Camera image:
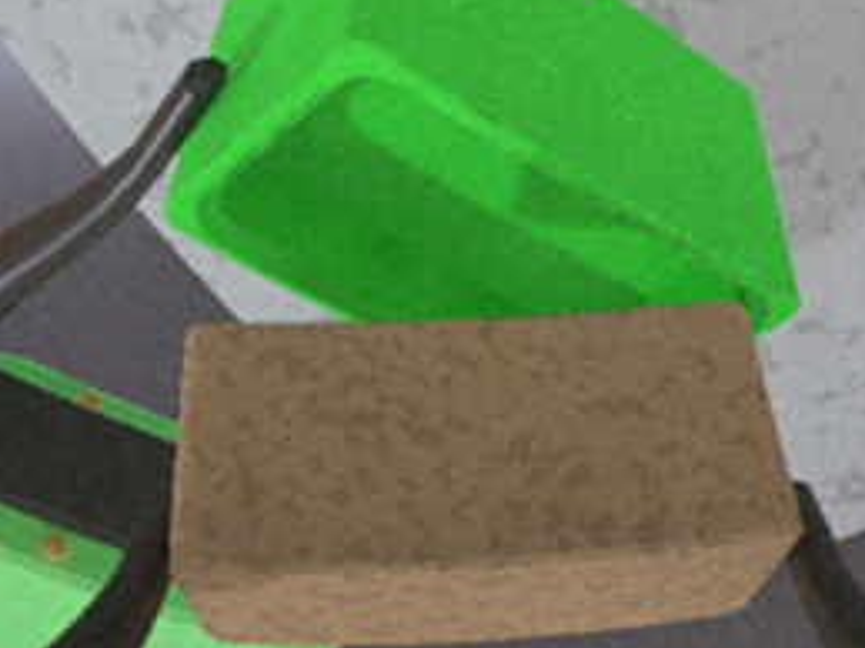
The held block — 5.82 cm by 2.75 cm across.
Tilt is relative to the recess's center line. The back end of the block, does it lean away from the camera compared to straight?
Yes
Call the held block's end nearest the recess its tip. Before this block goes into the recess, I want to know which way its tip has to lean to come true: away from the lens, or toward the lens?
Away from the lens
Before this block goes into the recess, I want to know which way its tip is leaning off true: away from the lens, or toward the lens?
Toward the lens
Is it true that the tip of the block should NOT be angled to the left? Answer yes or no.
yes
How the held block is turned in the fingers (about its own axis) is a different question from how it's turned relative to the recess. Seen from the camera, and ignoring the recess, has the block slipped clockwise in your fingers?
Yes
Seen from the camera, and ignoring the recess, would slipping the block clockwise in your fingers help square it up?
No
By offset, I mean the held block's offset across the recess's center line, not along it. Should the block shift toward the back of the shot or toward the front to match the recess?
Toward the front
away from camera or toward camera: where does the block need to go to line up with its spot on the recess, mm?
toward camera, 3.5 mm
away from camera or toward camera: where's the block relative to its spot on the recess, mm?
away from camera, 3.5 mm
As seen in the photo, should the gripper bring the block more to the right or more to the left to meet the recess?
It should bring it more to the right.
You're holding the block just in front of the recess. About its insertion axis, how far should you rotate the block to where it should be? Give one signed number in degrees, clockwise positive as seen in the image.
+38.4°
